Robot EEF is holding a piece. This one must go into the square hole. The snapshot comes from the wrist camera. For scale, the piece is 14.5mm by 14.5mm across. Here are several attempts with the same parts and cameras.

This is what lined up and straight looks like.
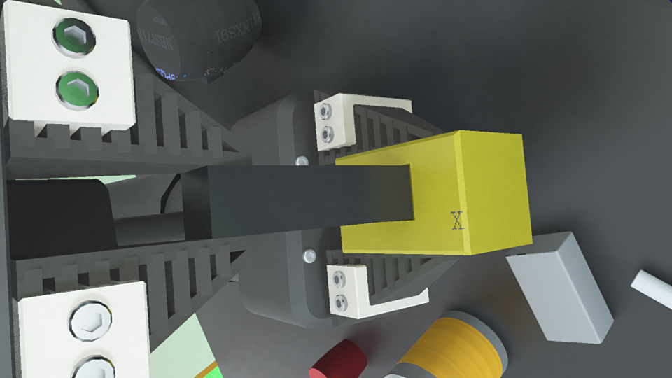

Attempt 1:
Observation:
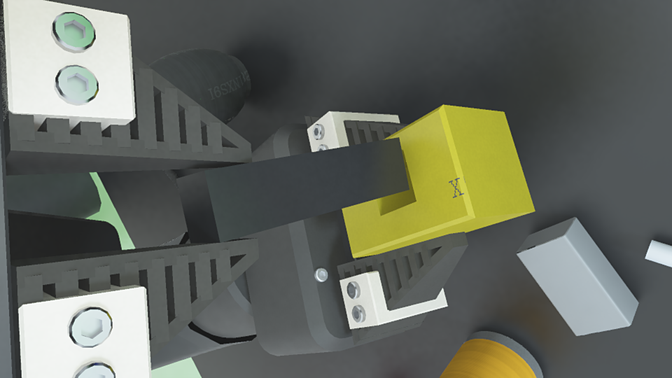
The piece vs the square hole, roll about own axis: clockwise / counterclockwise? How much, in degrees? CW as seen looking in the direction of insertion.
Clockwise, 13°

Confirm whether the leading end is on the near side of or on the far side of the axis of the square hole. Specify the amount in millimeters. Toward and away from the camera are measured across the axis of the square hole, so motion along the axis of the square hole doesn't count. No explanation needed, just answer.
Near side, 1.5 mm

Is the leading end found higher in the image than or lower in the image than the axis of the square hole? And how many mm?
Higher, 4.8 mm

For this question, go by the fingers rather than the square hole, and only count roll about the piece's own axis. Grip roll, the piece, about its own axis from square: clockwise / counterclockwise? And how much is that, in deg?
0°
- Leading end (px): (385, 166)
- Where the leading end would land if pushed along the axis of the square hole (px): (395, 166)
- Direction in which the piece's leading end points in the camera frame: [0.75, -0.19, 0.64]

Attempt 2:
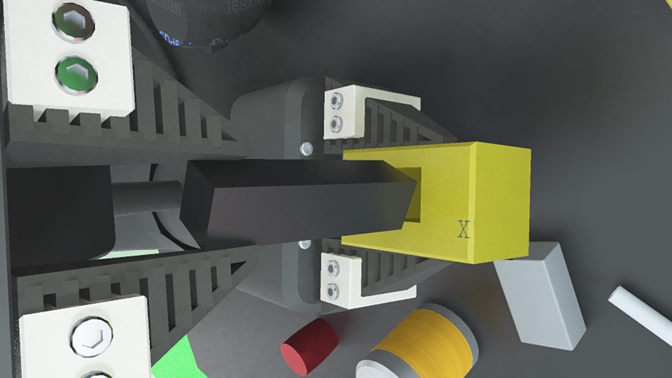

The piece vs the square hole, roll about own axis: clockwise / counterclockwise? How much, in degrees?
Clockwise, 25°

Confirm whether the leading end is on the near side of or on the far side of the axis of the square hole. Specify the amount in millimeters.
0.0 mm

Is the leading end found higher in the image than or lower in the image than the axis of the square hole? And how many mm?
0.0 mm

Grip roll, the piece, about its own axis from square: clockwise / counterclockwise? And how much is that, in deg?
Clockwise, 31°
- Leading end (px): (392, 194)
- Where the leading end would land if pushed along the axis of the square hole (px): (399, 194)
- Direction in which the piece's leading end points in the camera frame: [0.78, -0.03, 0.62]

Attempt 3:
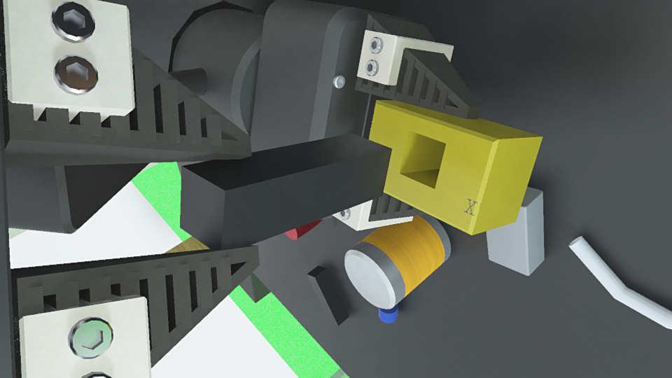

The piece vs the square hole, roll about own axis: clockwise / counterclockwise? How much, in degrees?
Clockwise, 2°

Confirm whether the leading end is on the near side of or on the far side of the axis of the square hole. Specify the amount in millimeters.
0.0 mm

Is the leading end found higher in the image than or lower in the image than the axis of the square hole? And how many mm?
0.0 mm

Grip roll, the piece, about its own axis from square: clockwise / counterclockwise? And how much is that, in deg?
Clockwise, 27°
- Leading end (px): (367, 164)
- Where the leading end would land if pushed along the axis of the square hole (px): (421, 159)
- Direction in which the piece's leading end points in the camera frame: [0.64, -0.21, 0.74]

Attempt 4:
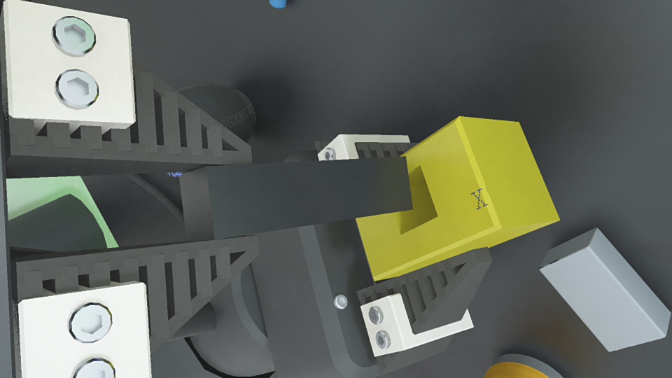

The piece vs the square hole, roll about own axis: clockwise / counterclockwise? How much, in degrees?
Clockwise, 17°

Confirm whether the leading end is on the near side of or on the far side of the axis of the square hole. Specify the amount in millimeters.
Far side, 2.4 mm

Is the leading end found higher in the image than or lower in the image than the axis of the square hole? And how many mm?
Higher, 4.5 mm

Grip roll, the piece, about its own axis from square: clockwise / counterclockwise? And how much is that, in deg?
Counterclockwise, 1°
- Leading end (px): (390, 185)
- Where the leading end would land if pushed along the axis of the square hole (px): (403, 185)
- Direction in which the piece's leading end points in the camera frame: [0.78, -0.08, 0.63]

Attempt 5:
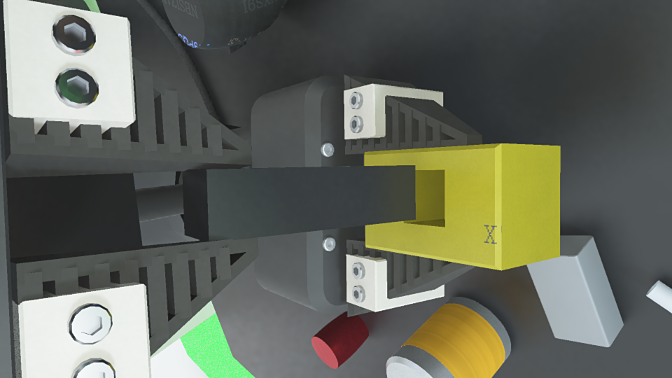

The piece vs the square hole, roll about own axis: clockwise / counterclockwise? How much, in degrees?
Clockwise, 1°

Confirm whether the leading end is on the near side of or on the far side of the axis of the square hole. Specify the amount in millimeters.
Far side, 4.4 mm

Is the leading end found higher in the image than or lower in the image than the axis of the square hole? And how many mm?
Higher, 2.1 mm

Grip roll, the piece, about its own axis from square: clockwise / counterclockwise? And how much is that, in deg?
Clockwise, 7°
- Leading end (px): (396, 191)
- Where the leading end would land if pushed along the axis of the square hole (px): (411, 190)
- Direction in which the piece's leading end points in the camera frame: [0.81, -0.05, 0.59]

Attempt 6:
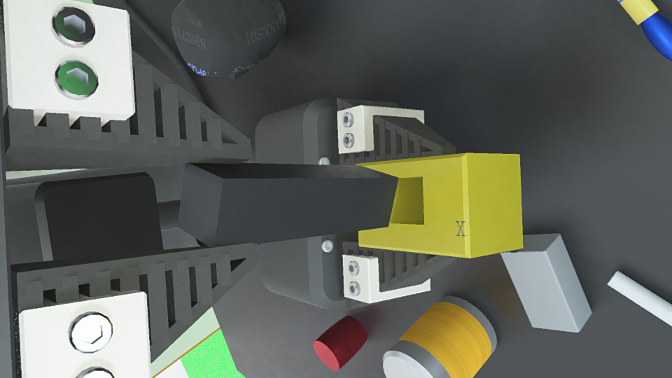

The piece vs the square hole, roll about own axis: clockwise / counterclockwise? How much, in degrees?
Clockwise, 17°

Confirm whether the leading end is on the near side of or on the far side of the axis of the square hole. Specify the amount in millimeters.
Near side, 6.8 mm

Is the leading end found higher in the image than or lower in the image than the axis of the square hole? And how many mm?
Higher, 2.2 mm

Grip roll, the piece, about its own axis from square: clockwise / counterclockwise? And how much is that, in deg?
Clockwise, 21°
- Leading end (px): (374, 195)
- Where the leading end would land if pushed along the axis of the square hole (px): (421, 193)
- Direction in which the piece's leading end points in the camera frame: [0.68, -0.03, 0.73]

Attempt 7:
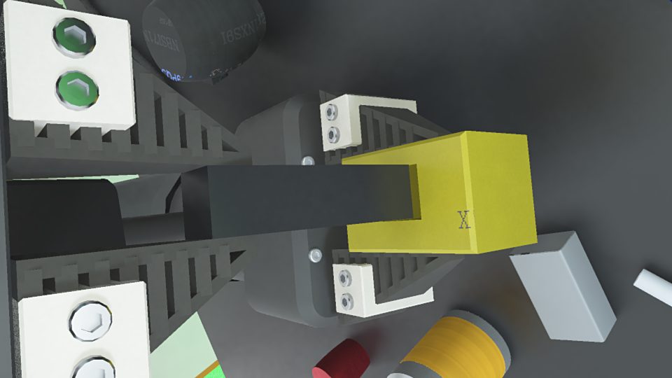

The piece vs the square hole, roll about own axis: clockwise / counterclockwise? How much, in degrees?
0°

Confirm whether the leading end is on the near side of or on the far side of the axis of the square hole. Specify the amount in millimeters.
Near side, 0.2 mm

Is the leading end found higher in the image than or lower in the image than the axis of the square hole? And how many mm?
Higher, 0.2 mm

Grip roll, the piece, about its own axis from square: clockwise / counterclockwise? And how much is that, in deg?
0°
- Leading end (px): (392, 193)
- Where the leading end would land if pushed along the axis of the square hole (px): (399, 193)
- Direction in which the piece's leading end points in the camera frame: [0.78, -0.04, 0.62]
